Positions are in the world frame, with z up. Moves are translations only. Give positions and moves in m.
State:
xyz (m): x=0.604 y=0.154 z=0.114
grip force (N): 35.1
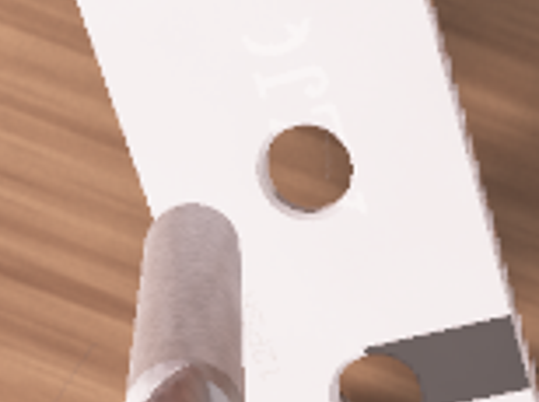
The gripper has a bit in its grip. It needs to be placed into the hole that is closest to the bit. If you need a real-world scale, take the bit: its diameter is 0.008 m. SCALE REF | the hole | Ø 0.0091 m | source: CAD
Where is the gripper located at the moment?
x=0.604 y=0.154 z=0.114
